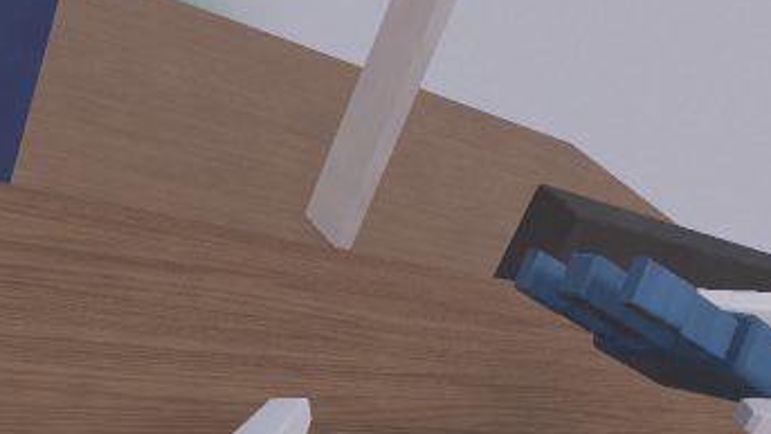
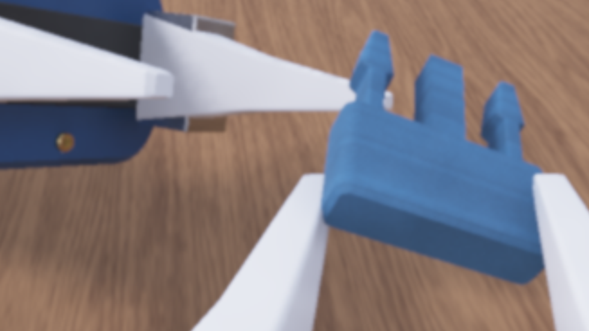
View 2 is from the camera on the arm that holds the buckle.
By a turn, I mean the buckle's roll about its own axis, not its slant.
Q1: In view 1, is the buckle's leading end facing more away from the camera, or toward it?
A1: Toward
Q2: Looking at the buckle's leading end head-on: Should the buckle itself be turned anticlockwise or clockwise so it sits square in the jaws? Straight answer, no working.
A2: Clockwise
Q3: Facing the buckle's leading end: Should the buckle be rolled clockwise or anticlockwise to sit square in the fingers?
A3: Clockwise
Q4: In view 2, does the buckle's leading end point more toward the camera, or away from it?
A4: Away
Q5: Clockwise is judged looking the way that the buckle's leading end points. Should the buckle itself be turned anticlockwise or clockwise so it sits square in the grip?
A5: Anticlockwise
